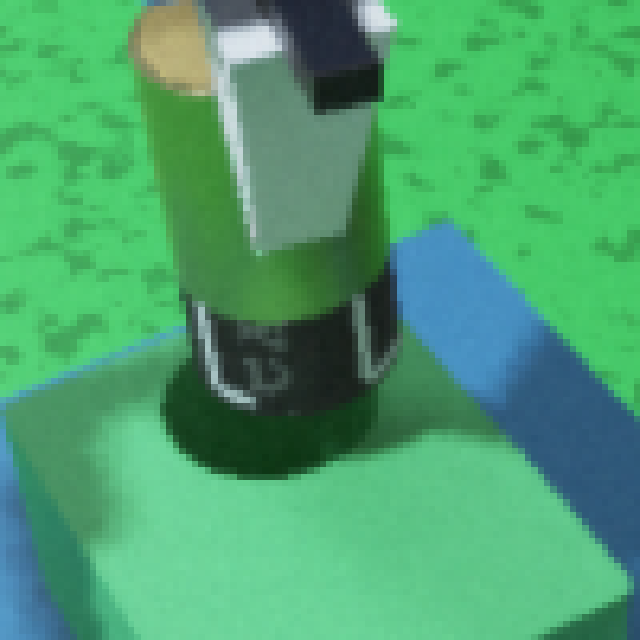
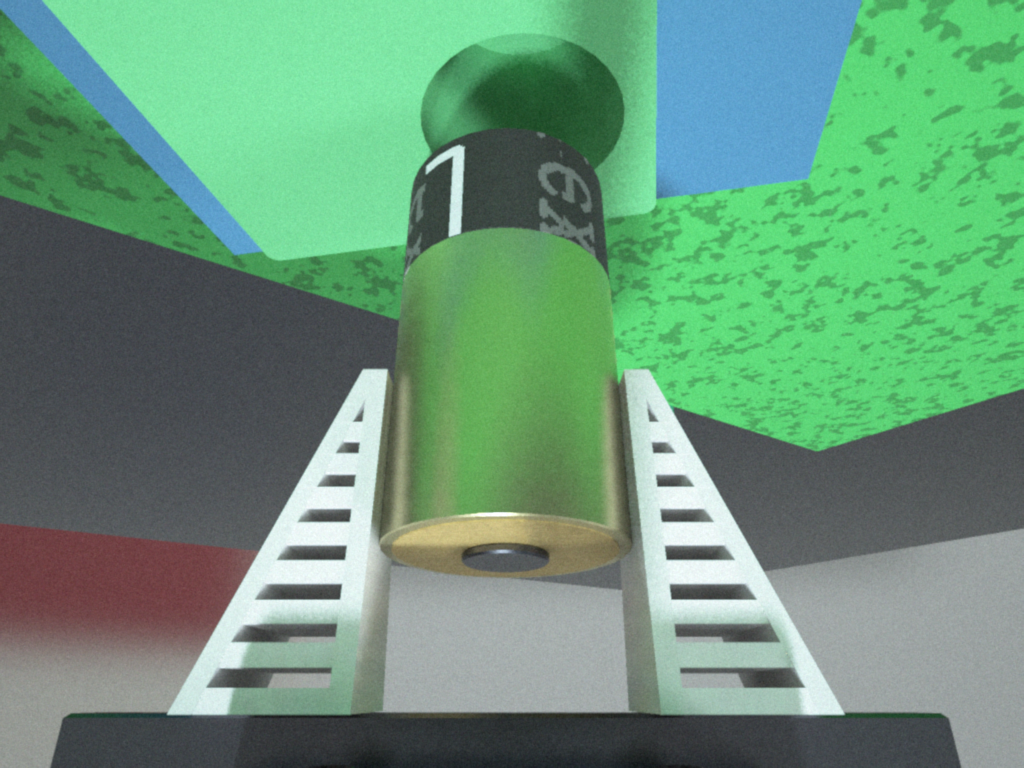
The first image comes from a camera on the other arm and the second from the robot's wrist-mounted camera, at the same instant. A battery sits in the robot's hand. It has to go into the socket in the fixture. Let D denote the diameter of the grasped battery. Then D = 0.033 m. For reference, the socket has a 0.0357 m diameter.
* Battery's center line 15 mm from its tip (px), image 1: (286, 272)
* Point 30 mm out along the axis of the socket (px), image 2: (524, 265)
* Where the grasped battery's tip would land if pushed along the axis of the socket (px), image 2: (506, 145)
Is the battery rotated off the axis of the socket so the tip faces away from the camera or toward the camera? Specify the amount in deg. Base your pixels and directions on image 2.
Away, 3°
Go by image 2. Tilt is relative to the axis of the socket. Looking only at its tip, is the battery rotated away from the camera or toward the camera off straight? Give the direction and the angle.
Away from the camera, 3°
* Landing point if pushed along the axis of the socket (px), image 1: (303, 404)
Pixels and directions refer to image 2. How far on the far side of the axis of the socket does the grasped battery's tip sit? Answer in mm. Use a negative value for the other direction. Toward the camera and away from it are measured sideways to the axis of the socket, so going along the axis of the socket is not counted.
4.8
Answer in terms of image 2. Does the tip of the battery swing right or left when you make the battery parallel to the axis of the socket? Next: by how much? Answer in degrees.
0°
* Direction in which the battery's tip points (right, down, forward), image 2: [0.00, -0.88, 0.47]
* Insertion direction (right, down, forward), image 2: [0.00, -0.91, 0.42]
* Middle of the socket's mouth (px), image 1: (270, 400)
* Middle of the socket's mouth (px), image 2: (522, 125)
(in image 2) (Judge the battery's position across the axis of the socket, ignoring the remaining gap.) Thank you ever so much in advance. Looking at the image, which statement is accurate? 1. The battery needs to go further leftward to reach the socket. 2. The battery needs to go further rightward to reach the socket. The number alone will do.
2
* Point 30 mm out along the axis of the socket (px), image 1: (254, 259)
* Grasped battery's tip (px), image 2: (506, 203)
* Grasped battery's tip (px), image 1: (297, 344)
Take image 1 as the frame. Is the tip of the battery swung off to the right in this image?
Yes.
